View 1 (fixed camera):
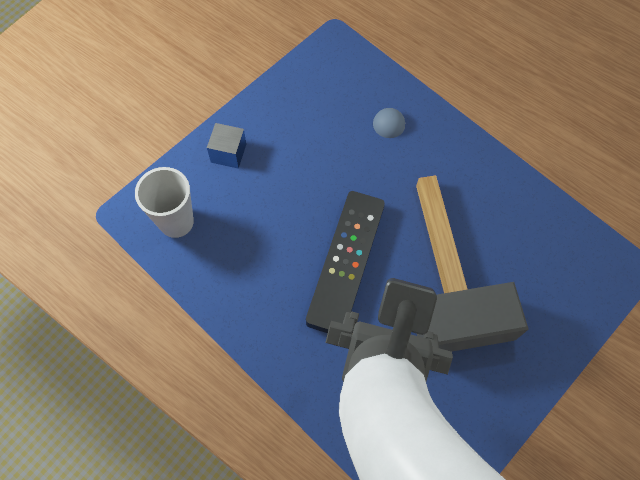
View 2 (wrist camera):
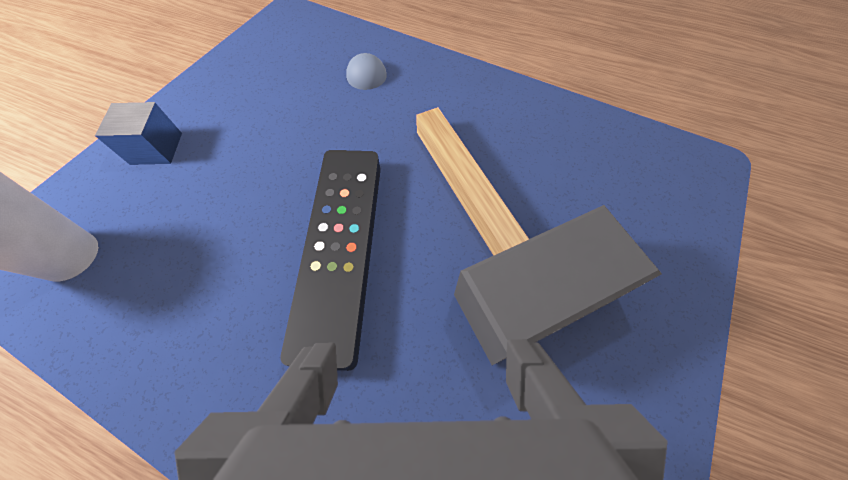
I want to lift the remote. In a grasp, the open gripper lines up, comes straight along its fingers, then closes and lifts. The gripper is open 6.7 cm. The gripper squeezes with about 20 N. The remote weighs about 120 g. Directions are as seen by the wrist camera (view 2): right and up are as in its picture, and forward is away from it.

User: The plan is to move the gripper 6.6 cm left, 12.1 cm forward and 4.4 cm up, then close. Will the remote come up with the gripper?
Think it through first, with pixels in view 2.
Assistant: Open fingertips: (291, 246) and (380, 245)
Their height above the table: 1.7 cm
Way in: clear.
The fingers overlap it by 0.8 cm from their tips.
Width at the pads: 4.7 cm
Once gripped, the pads press on it about 5° from head-on.
Weight: about 120 g
Center of mass: (339, 247)
The pads can hold that.
Answer: Yes
